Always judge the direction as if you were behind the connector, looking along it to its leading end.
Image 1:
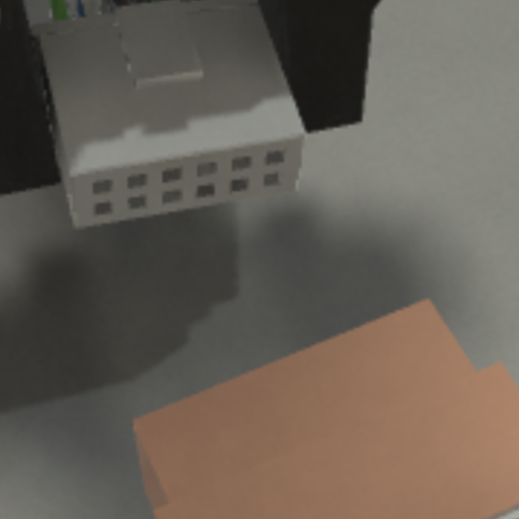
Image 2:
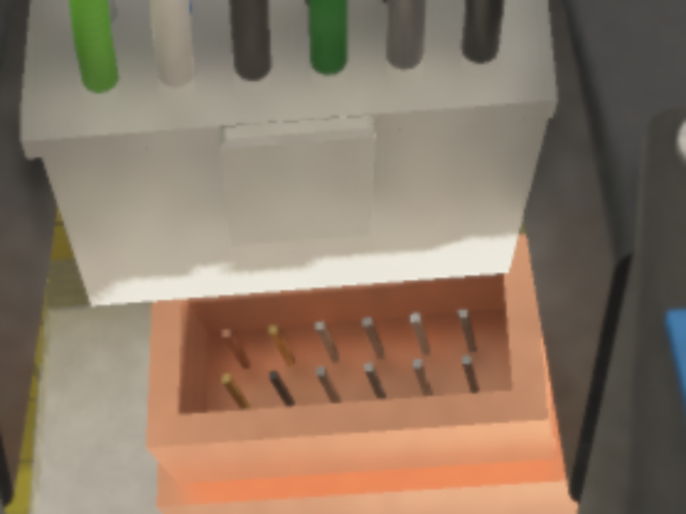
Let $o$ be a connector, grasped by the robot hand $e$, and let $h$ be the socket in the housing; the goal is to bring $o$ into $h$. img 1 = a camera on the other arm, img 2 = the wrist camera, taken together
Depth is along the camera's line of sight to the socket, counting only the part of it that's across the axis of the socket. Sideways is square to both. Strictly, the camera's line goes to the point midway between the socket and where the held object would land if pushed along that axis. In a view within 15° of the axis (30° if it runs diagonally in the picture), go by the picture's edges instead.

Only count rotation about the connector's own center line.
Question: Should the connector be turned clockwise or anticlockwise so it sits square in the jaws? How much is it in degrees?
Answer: clockwise, 4°

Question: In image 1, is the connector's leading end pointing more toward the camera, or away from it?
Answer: toward

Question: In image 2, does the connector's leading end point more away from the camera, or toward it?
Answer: away
